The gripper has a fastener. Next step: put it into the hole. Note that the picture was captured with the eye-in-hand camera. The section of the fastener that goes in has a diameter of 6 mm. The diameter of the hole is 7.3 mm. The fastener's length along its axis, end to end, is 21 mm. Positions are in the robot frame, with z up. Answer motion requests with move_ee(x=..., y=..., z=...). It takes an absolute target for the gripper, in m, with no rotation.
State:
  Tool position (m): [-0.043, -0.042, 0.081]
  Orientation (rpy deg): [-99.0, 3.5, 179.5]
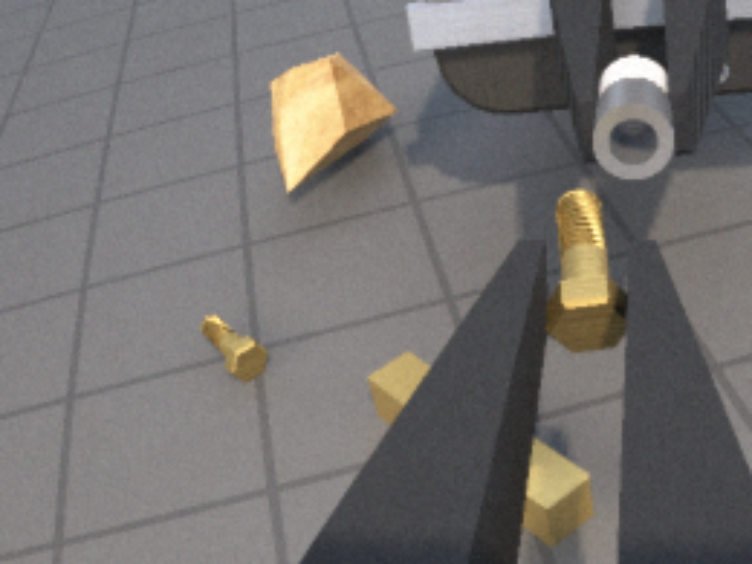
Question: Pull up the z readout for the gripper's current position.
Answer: 0.081 m
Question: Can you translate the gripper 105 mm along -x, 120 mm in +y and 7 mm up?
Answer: move_ee(x=-0.148, y=0.078, z=0.088)
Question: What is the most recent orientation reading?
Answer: [-99.0, 3.5, 179.5]
